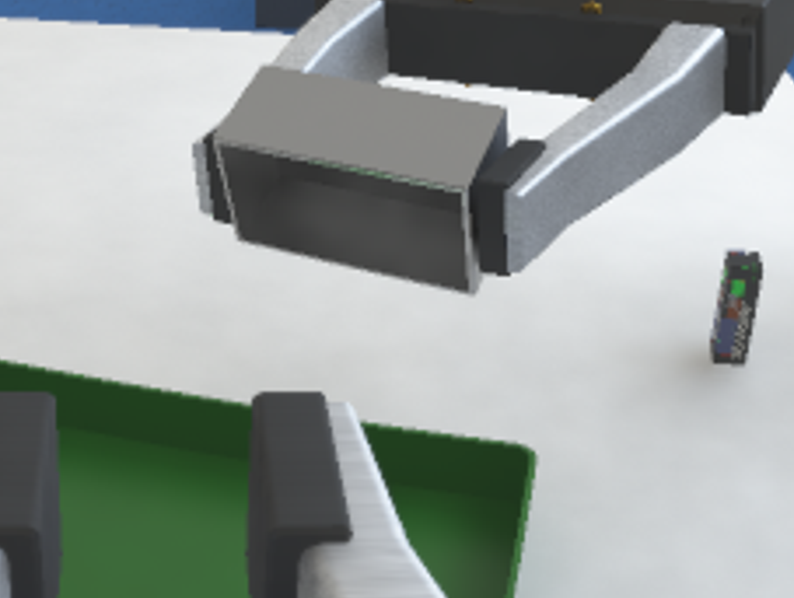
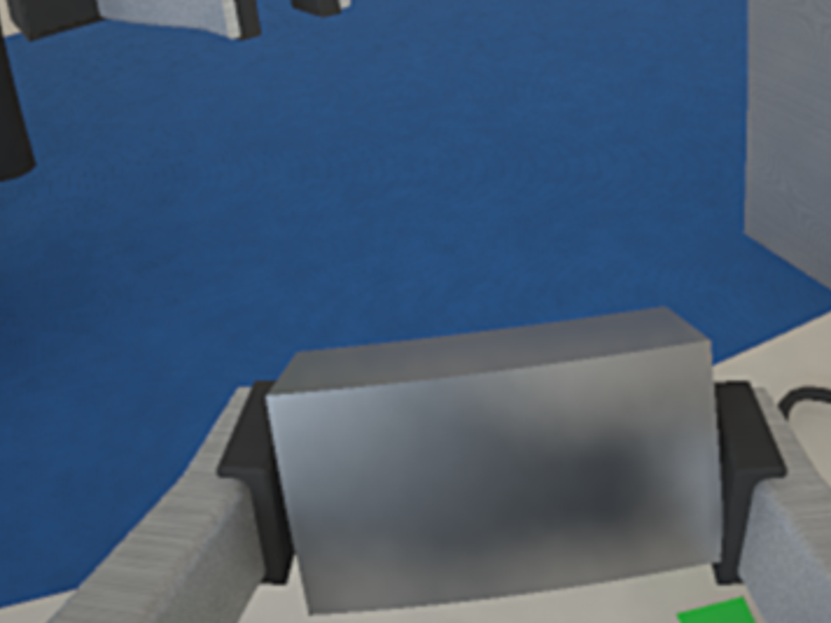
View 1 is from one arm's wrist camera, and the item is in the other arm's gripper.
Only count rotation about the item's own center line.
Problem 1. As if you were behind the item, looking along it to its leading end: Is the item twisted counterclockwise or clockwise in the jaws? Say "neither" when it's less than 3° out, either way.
counterclockwise
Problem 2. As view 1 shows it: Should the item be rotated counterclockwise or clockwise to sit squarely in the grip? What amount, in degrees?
counterclockwise, 7°
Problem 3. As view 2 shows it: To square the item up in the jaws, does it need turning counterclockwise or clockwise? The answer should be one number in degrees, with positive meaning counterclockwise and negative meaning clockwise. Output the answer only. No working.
-7
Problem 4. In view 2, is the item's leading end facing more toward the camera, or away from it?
away
